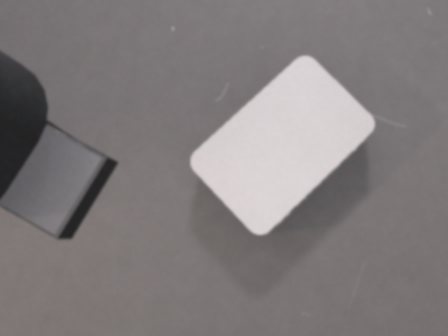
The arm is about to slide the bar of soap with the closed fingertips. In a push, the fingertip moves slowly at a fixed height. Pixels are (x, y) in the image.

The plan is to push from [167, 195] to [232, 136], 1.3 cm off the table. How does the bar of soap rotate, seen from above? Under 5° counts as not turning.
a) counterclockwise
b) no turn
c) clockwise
c
